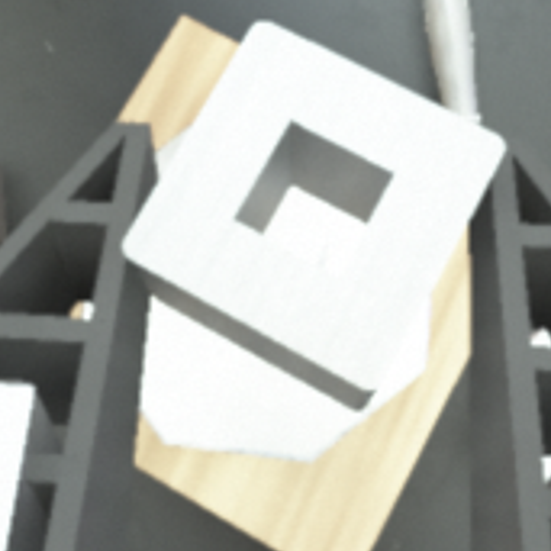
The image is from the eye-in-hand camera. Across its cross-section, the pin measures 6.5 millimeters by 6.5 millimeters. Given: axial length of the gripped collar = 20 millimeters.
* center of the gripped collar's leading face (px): (311, 251)
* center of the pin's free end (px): (298, 248)
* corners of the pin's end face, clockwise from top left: (289, 218), (328, 239), (307, 278), (267, 257)
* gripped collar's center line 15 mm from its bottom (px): (313, 211)
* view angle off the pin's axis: 13 deg
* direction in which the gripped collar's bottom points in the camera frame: [0.06, 0.30, 0.95]

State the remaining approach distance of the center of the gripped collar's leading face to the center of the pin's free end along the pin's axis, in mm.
Unclear when looking along the axis: about 42 to 60 mm. A side view would settle it.
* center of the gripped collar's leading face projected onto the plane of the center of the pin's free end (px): (307, 340)

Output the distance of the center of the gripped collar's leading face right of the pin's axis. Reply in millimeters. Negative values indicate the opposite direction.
1.0

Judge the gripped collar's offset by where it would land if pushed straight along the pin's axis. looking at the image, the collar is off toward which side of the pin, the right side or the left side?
the right side

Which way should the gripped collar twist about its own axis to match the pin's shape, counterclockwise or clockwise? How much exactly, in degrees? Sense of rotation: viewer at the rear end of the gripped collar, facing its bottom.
0 deg

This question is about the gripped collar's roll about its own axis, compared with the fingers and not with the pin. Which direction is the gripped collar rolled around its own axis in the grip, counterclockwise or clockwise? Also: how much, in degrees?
clockwise, 26 deg

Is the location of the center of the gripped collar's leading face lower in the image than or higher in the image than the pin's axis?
lower

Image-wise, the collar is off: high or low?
Low
